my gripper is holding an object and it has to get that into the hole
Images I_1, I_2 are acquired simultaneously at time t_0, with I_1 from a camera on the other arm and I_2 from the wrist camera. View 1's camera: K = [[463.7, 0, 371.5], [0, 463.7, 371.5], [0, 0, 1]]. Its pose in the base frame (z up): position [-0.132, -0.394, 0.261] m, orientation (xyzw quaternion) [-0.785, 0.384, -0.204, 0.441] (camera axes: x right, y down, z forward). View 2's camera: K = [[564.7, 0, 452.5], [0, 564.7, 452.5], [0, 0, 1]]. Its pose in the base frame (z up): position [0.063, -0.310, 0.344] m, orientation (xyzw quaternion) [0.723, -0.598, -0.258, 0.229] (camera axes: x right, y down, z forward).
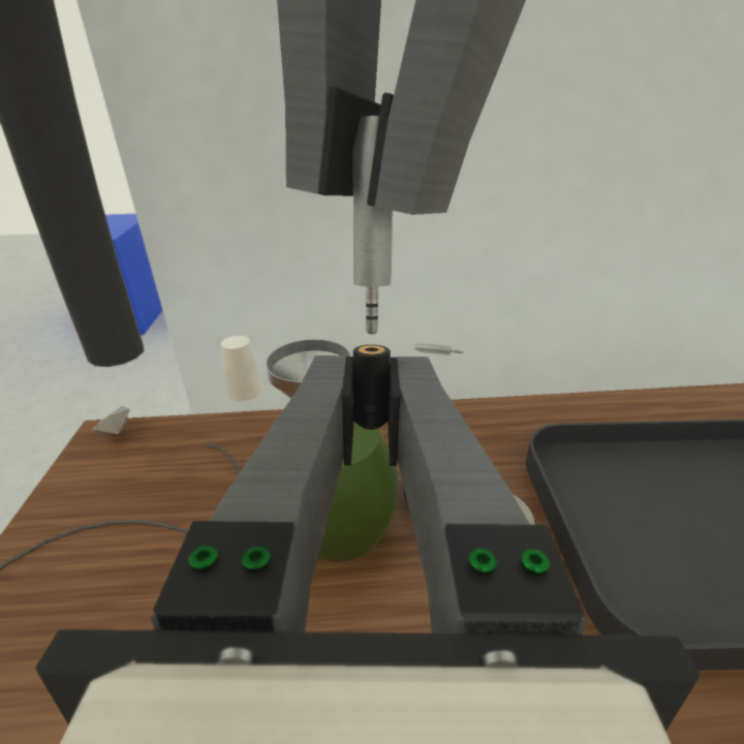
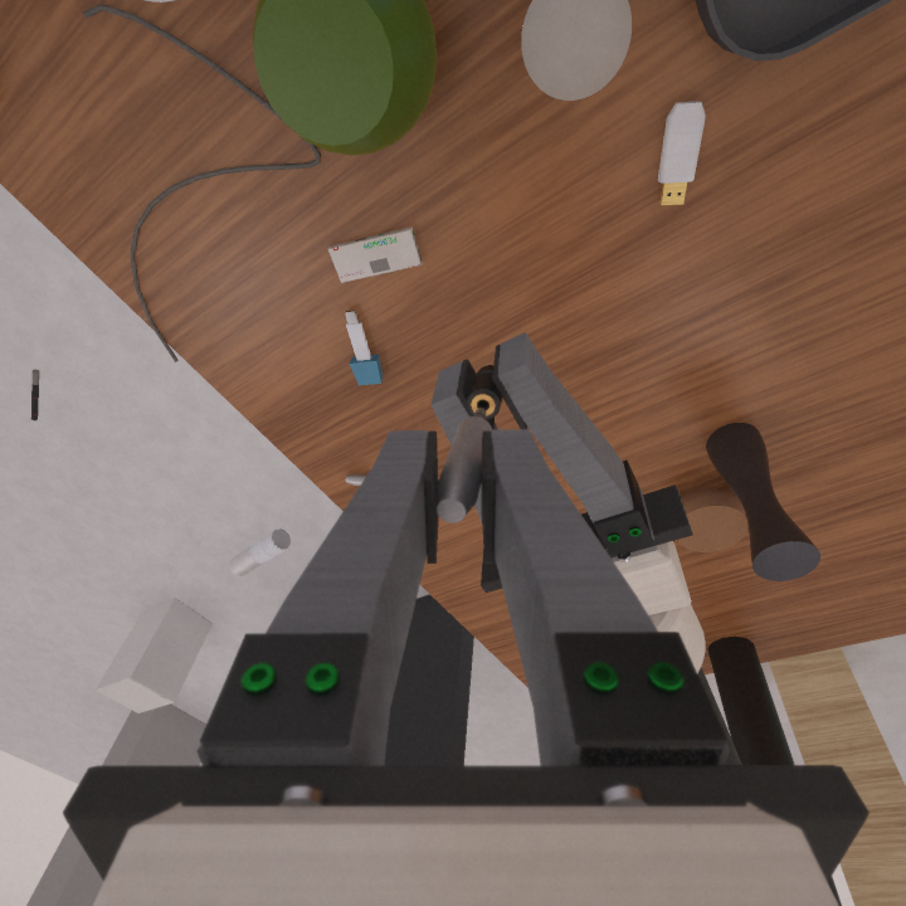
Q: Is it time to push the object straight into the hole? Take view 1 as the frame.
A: Yes. It's lined up and straight, so push it straight in.
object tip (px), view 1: (371, 332)
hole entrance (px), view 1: (371, 349)
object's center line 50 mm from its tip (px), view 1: (373, 136)
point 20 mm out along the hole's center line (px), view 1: (372, 279)
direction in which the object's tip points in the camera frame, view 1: [-0.01, 0.94, 0.35]
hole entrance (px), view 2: (483, 405)
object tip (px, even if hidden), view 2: (481, 412)
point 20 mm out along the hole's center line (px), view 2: (474, 433)
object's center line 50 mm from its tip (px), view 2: (454, 501)
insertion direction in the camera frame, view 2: [0.17, -0.48, 0.86]
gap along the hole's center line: 5.0 mm
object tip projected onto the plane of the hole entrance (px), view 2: (483, 405)
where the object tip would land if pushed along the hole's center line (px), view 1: (371, 349)
